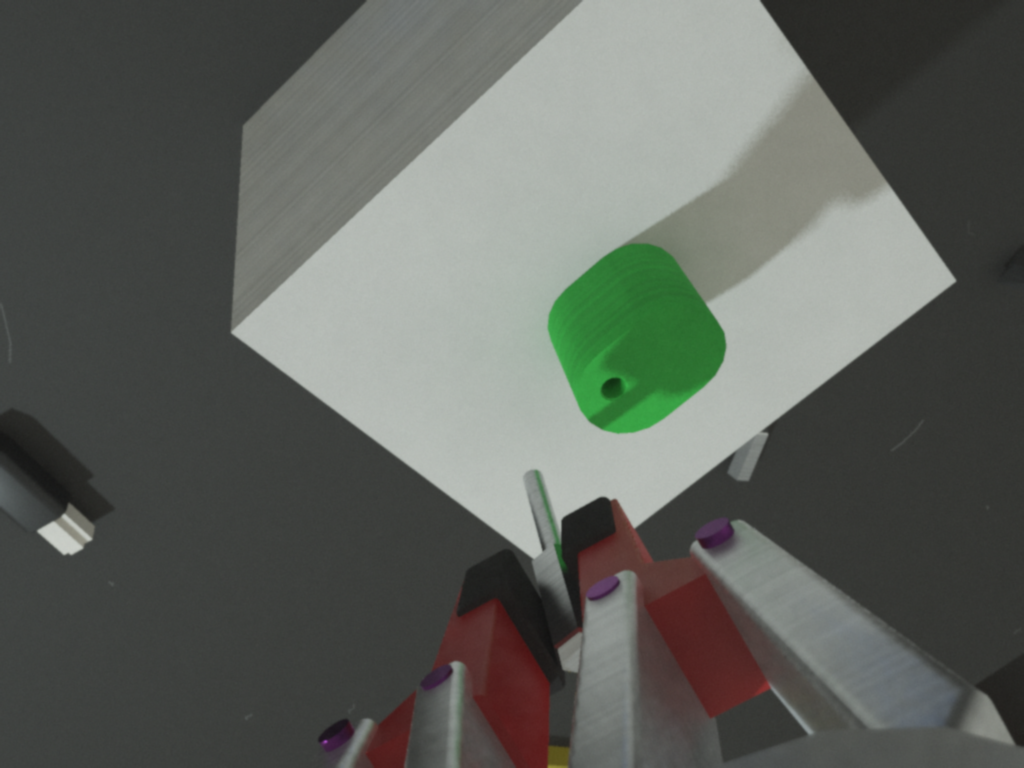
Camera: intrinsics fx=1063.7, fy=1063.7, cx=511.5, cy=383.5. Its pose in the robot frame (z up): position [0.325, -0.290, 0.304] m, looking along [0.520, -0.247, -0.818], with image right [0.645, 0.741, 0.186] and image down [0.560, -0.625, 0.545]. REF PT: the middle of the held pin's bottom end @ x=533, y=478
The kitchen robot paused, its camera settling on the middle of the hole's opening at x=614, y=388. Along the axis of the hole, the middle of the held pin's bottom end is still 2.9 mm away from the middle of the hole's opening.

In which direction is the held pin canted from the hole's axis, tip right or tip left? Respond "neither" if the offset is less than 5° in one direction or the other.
neither

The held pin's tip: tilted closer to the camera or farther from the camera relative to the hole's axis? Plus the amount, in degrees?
Farther, 7.1°

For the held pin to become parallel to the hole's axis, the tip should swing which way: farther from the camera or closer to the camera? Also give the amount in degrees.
Closer, 7.1°

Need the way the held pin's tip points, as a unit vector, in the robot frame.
[0.12, -0.04, -0.99]

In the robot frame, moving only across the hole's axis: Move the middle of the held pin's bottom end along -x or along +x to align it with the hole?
-x

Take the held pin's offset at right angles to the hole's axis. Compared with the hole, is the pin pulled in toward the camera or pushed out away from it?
Pushed out

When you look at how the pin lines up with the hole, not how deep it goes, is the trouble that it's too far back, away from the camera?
Yes

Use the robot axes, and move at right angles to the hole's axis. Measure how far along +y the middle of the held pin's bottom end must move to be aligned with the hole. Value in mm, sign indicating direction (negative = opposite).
+23.2

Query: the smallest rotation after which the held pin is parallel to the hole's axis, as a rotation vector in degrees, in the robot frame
[2, 7, 0]

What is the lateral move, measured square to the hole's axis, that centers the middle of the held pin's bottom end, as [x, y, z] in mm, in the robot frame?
[-2.2, 23.2, 0.0]
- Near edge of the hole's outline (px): x=610, y=379
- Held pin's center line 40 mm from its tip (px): x=571, y=610
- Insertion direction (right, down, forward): [-0.19, -0.54, 0.82]
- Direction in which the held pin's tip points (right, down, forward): [-0.14, -0.45, 0.88]
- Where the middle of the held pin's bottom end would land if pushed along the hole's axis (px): x=530, y=469
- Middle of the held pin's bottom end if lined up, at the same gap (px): x=618, y=397
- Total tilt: 7.1°
